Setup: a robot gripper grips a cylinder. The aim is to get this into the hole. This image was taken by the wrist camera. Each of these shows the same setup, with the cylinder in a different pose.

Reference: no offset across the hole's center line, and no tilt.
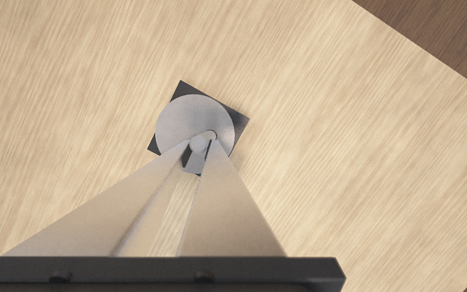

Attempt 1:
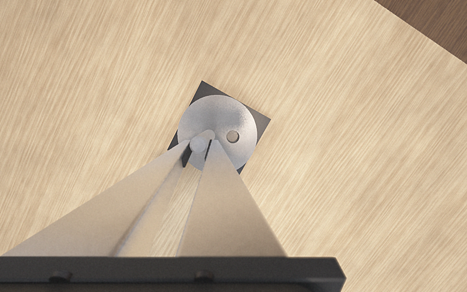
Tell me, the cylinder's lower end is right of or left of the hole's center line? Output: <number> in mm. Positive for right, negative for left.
-25
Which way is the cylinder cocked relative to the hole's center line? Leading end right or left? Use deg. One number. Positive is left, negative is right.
1
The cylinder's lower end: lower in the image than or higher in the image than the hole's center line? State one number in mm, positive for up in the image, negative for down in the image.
2
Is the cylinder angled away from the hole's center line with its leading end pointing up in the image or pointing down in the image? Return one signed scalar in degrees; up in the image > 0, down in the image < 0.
1
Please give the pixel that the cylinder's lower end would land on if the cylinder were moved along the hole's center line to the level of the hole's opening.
(209, 135)
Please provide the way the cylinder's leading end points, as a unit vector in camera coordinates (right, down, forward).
[-0.02, -0.17, 0.99]

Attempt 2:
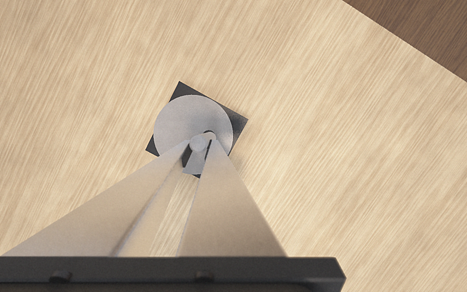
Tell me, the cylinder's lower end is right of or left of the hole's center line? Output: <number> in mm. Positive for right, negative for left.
2
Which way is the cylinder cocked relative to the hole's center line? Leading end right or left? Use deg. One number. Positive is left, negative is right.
0
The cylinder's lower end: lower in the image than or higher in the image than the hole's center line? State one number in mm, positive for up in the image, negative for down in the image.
-1
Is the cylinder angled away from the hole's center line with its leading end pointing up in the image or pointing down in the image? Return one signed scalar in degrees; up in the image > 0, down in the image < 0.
0
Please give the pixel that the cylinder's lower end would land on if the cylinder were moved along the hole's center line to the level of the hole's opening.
(210, 137)
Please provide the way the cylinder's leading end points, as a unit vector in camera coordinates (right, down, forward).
[0.00, -0.12, 0.99]

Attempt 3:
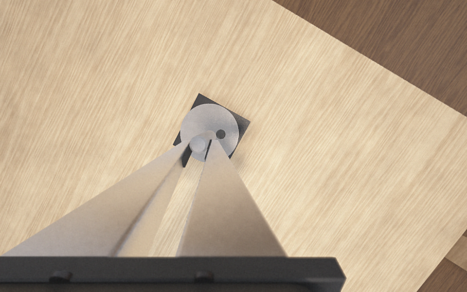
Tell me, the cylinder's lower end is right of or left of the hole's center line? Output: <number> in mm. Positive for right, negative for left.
-4
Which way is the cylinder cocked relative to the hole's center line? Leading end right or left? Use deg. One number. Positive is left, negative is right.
2
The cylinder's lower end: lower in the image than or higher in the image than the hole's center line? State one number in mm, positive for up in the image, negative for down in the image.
0
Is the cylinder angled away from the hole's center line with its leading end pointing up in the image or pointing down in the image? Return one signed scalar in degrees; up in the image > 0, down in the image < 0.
3
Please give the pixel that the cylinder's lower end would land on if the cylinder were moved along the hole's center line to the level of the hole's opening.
(218, 134)
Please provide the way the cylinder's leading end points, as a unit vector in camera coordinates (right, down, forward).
[0.00, -0.15, 0.99]

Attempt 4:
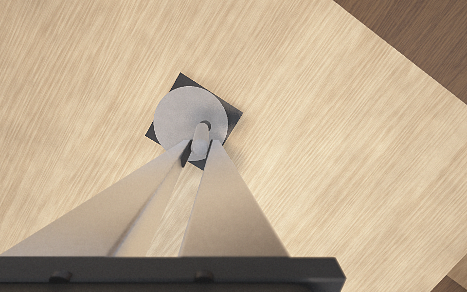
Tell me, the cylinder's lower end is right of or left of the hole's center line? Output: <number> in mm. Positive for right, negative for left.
0
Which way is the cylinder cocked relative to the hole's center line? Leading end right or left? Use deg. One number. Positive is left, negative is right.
8
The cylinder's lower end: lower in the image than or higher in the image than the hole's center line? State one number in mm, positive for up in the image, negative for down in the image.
-2
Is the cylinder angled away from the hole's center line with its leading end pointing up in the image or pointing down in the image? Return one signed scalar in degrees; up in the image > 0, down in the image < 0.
9
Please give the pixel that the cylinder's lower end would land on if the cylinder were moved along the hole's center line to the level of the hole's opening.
(204, 127)
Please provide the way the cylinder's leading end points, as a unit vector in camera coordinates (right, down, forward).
[-0.14, -0.30, 0.94]

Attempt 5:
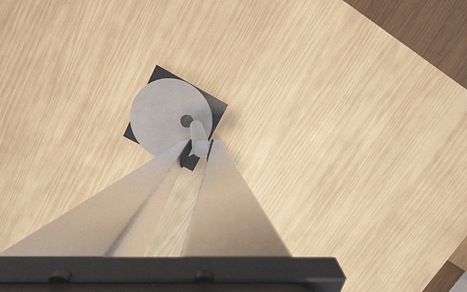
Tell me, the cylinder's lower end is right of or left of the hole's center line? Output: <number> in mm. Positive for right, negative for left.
11
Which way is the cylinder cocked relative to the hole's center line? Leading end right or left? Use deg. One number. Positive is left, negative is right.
12
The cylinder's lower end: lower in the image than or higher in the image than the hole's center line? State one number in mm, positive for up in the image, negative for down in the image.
-5
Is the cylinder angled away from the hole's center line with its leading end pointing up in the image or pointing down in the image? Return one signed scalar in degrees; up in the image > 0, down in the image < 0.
12
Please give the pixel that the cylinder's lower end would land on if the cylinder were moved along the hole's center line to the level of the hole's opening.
(196, 125)
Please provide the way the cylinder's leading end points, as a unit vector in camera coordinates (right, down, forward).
[-0.24, -0.35, 0.91]

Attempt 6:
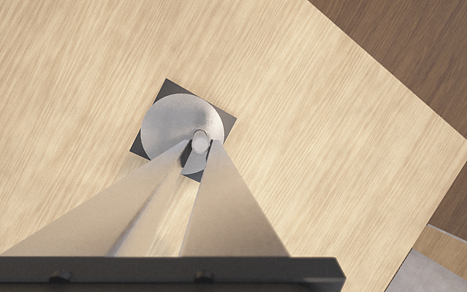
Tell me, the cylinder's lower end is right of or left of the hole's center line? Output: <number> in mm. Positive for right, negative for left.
0
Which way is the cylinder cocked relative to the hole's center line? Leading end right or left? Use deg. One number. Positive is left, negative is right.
0
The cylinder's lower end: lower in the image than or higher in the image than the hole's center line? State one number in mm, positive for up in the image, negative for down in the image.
0
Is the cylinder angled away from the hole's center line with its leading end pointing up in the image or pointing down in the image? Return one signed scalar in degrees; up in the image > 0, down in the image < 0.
0
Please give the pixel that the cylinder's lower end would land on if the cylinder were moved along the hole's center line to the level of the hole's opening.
(200, 136)
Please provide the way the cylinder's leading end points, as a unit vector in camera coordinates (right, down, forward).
[-0.18, -0.15, 0.97]

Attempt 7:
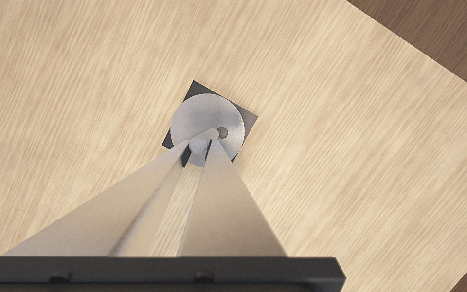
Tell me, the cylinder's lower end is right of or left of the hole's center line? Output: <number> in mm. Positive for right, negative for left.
-9
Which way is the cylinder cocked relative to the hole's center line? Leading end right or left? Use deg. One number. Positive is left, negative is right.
-3
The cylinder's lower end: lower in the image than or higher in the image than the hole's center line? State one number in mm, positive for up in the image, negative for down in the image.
0
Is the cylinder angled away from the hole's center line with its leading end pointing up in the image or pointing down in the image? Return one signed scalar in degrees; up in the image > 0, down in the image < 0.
2
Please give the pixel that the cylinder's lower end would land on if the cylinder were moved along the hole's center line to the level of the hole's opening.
(214, 133)
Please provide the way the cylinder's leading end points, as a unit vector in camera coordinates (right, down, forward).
[0.05, -0.19, 0.98]
